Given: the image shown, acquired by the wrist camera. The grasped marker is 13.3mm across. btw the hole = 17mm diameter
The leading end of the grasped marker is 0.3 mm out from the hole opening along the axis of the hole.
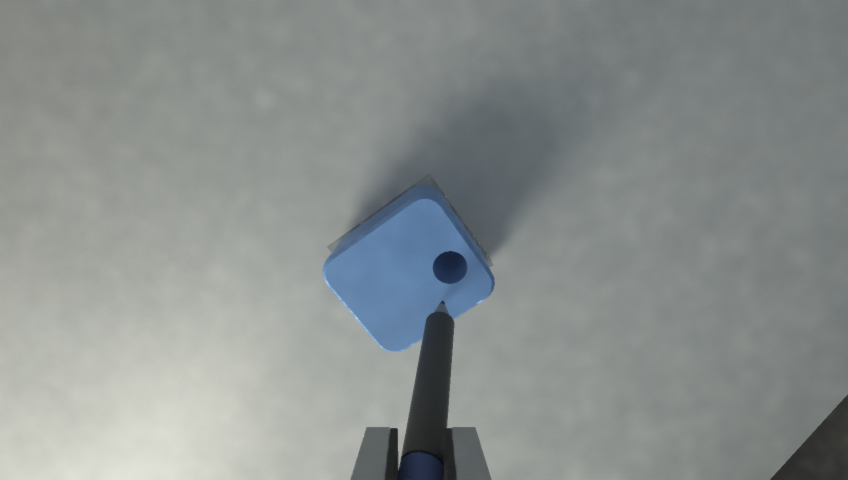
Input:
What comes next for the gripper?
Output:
Swing the grasped marker's rear end 9° right and 8° toward the camera, pivoting on its leading end. Move the grasped marker 6.3 mm right and 17.2 mm toward the camera. Then push it straight in.
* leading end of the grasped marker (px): (442, 301)
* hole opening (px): (450, 267)
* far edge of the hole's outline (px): (452, 283)
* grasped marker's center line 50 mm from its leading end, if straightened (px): (450, 359)
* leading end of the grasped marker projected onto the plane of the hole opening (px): (442, 301)
